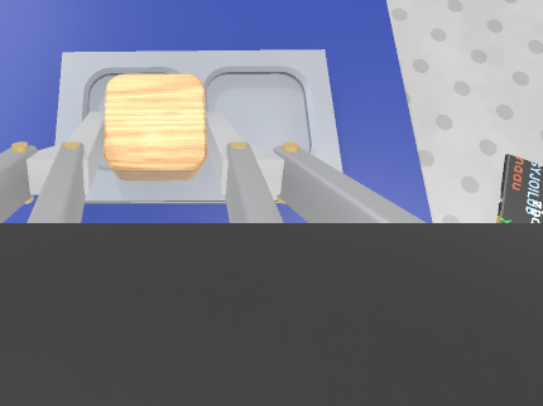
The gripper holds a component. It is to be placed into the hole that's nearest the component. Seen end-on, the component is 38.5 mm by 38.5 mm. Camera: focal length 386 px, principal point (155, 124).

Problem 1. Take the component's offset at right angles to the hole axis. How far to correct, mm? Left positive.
7.3 mm
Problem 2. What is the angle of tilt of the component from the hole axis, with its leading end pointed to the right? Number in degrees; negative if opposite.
-0.3
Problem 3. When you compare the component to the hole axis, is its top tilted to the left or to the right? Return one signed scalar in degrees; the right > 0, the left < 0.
0.3
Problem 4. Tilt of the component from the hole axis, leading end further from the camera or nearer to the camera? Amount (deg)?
further, 0.1 degrees
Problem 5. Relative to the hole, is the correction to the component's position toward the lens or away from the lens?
Away from the lens
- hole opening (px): (136, 116)
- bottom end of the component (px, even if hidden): (155, 137)
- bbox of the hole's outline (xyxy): [83, 70, 187, 166]
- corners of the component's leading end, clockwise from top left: (115, 98), (196, 98), (199, 178), (113, 178)
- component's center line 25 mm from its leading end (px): (155, 119)
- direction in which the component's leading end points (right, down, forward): [0.02, 0.30, 0.95]
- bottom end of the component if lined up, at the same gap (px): (135, 113)
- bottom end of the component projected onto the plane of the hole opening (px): (156, 140)
